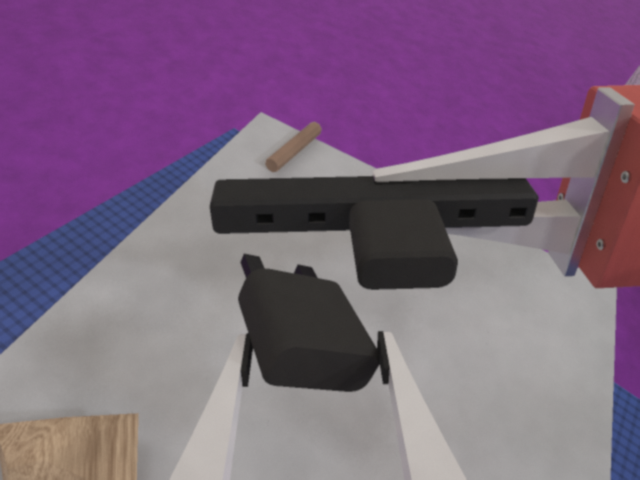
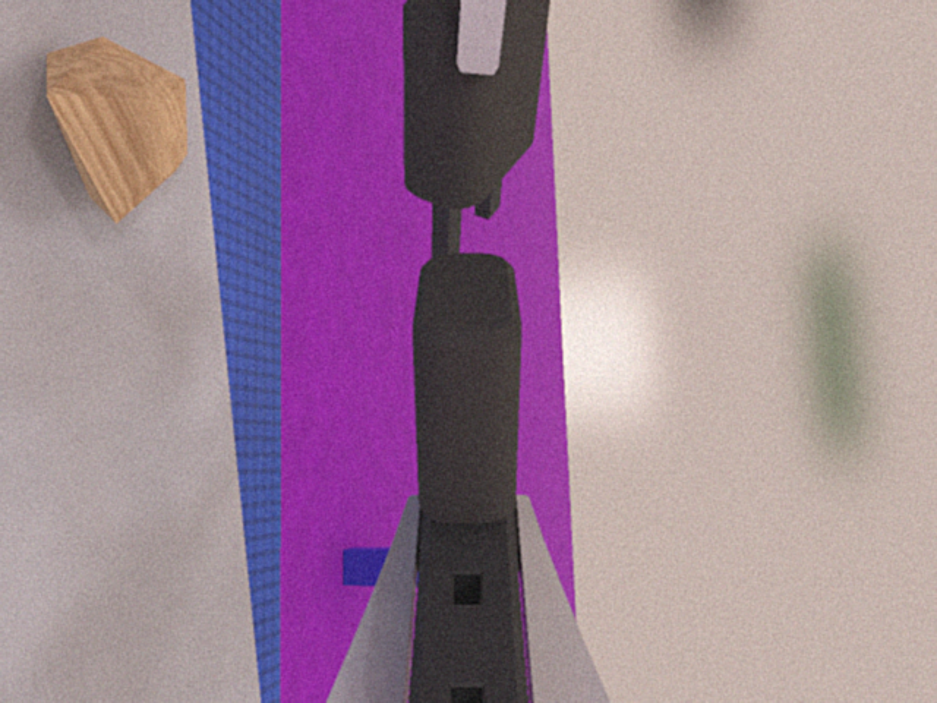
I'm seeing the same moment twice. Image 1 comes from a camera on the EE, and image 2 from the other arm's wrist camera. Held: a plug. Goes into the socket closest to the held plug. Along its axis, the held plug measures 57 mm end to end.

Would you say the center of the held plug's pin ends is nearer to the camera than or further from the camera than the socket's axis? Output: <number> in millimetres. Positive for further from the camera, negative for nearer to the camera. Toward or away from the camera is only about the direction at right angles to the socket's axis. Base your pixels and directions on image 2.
5.2
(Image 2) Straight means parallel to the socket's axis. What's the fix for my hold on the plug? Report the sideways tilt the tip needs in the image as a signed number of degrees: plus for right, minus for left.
3°
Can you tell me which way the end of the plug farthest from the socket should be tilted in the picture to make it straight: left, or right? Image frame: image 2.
Left
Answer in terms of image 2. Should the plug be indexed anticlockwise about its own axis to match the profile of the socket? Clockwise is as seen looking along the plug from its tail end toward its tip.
Yes
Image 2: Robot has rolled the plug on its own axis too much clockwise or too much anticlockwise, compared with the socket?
clockwise
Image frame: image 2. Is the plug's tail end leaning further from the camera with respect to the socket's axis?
No
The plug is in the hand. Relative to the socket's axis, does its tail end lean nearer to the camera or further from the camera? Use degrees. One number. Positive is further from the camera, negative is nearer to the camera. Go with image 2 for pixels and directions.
-16
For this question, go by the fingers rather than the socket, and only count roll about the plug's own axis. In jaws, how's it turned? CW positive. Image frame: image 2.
+25°
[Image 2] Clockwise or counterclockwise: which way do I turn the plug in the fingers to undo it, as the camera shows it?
counterclockwise
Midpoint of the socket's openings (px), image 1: (290, 218)
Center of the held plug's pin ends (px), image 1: (276, 263)
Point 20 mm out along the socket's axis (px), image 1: (290, 246)
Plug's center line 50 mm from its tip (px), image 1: (318, 354)
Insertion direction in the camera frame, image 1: [-0.04, -0.58, 0.81]
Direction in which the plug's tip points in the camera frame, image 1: [-0.31, -0.51, 0.80]
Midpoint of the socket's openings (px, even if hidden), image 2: (467, 362)
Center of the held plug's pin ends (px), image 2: (466, 236)
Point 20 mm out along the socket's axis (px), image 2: (467, 286)
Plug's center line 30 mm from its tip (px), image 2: (474, 116)
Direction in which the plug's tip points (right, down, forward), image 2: [-0.05, 0.72, 0.70]
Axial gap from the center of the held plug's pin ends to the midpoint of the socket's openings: 30.6 mm
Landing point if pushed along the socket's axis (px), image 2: (467, 352)
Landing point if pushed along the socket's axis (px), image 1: (278, 219)
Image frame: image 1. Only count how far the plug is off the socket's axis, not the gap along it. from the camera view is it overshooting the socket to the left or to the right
to the left
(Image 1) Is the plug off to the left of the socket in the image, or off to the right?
It's off to the left.
